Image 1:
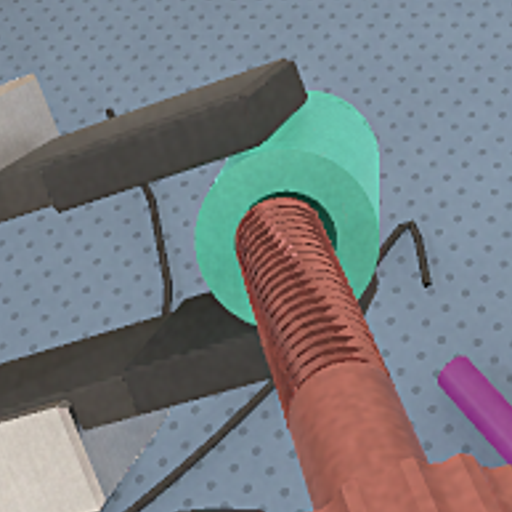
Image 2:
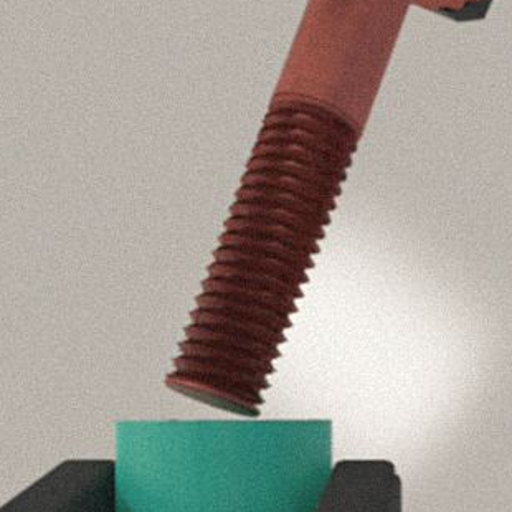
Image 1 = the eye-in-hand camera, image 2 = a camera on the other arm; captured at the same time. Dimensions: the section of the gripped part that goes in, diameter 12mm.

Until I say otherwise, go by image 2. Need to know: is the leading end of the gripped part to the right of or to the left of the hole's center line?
left
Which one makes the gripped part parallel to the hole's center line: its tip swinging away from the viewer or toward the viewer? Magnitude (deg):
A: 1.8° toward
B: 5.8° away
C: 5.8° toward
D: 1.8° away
B
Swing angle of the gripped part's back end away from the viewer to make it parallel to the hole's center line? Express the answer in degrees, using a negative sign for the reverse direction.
-5.8
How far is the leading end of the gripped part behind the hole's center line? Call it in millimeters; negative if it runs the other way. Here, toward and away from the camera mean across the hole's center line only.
0
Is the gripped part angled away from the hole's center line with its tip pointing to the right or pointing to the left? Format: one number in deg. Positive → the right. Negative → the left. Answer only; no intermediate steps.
-20.2
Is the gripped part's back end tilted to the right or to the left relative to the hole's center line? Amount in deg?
right, 20.2°
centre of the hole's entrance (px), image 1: x=287, y=240
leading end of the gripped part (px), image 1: x=277, y=235
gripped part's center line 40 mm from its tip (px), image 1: x=352, y=435
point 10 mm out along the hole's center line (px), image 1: x=281, y=263
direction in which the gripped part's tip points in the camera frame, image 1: [-0.26, -0.32, 0.91]
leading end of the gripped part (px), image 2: x=211, y=401
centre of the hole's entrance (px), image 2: x=225, y=419
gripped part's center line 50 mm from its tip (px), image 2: x=353, y=18
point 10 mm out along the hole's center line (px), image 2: x=225, y=332
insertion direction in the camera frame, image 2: [0.01, 1.00, 0.00]
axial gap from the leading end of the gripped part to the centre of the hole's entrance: 2 mm
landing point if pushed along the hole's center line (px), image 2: x=211, y=419
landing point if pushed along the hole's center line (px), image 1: x=279, y=231
